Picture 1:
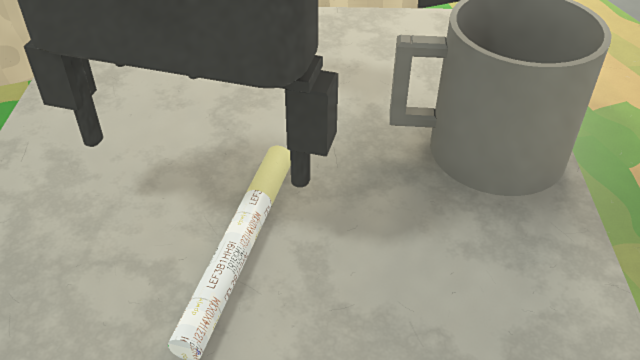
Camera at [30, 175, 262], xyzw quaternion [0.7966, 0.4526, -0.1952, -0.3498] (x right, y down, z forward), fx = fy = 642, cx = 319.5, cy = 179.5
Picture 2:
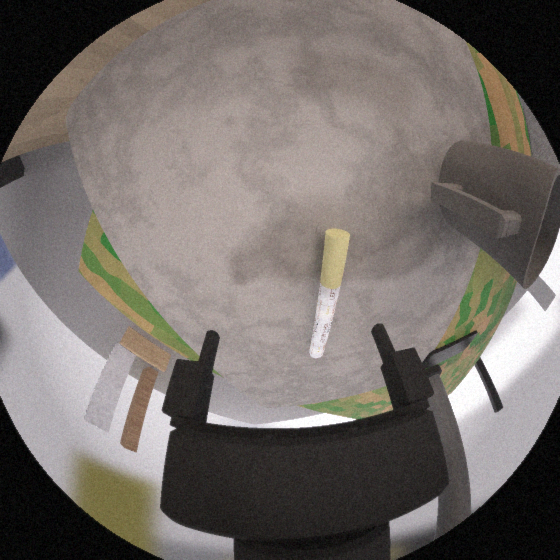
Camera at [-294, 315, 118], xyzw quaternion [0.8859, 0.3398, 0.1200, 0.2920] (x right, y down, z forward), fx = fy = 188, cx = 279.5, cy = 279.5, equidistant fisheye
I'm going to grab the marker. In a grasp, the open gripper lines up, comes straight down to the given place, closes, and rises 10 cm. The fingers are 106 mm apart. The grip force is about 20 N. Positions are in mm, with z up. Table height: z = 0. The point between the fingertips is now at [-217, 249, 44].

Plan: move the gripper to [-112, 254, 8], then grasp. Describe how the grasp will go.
A finger hits the marker on the way in.
